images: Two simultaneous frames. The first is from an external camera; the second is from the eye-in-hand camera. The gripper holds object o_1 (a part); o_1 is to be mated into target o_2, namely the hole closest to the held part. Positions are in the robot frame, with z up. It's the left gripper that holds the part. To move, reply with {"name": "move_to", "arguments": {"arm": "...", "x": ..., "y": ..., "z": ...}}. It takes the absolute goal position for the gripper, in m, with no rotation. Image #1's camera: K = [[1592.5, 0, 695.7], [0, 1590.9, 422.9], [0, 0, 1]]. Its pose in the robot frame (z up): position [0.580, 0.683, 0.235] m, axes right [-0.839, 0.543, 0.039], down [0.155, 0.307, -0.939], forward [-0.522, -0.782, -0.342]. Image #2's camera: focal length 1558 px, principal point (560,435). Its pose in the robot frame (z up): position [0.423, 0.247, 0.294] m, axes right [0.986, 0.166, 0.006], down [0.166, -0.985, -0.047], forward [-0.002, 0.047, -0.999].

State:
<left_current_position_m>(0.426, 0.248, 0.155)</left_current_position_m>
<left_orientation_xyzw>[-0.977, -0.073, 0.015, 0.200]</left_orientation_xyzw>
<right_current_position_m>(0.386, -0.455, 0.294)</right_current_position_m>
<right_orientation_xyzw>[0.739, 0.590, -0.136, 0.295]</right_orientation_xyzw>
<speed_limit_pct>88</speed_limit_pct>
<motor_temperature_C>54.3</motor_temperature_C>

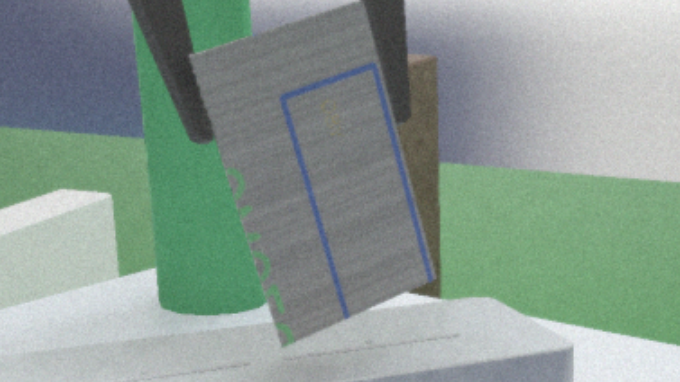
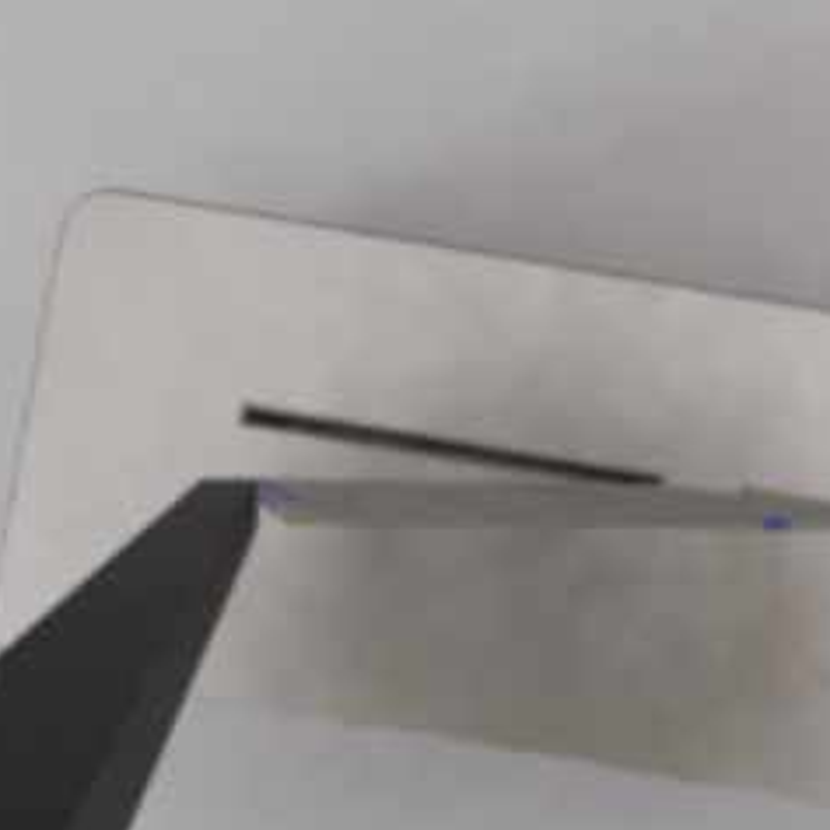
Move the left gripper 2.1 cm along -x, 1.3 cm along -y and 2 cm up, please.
{"name": "move_to", "arguments": {"arm": "left", "x": 0.405, "y": 0.235, "z": 0.175}}
